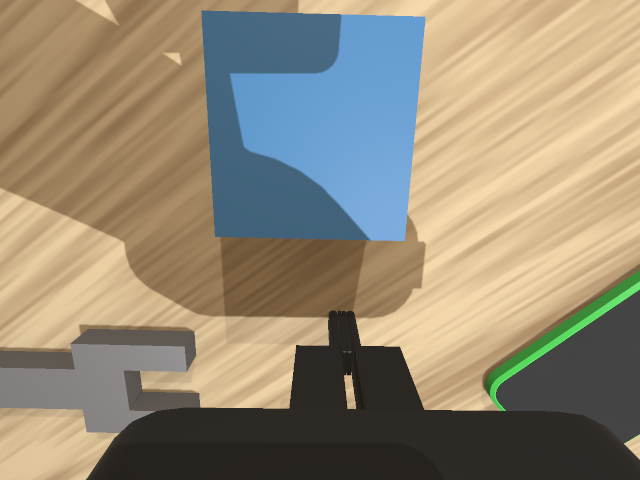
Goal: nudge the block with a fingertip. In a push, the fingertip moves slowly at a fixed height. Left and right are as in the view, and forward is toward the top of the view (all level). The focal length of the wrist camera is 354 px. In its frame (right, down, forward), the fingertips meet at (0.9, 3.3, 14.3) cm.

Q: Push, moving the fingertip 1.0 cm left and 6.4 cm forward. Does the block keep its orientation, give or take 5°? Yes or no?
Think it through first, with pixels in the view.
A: The push goes from (341, 320) to (316, 159).
In the view, it goes mostly up.
The center of mass is at (313, 136).
The push's line passes through the center of mass.
Pushing up, through the center of mass, slides it with almost no turn.
Answer: Yes
